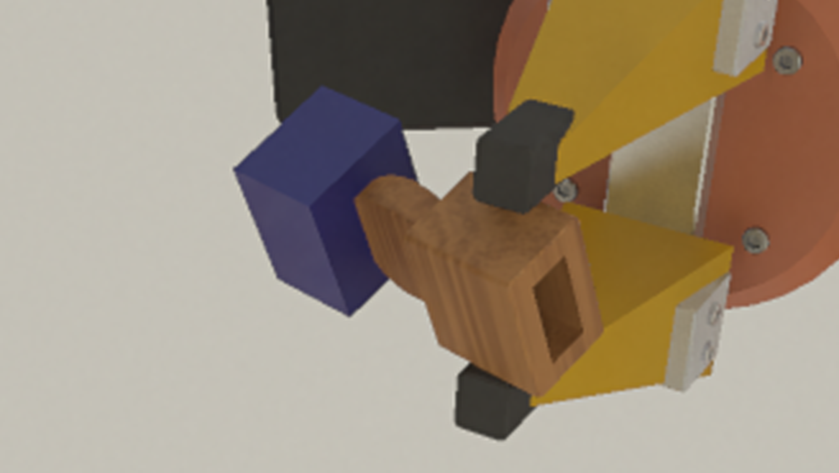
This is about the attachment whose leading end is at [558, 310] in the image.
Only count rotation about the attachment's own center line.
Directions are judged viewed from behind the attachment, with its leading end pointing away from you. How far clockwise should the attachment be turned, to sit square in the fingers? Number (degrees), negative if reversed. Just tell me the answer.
-23.6
